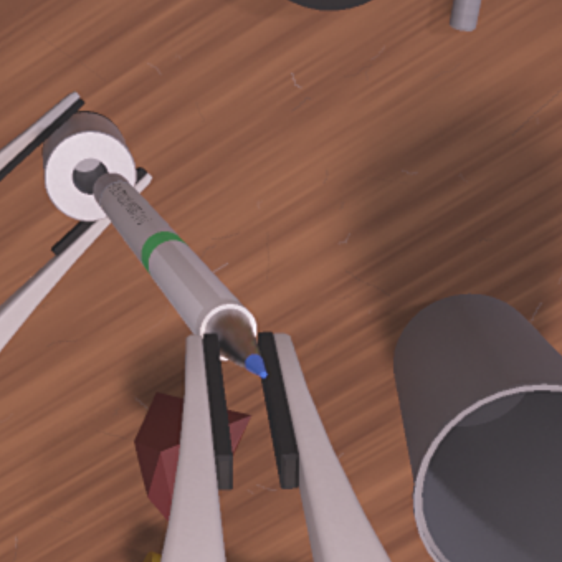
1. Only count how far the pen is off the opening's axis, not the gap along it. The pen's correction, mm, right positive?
-3.1 mm
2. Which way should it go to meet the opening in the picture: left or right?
Left
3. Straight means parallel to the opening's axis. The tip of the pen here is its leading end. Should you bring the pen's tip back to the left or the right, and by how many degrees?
The right, 6°
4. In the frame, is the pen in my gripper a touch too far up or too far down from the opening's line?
up
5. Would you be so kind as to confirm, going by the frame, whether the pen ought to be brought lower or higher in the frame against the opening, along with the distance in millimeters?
Lower, 2.3 mm
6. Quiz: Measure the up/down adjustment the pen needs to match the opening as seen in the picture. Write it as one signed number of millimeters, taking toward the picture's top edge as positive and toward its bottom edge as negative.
-2.3 mm
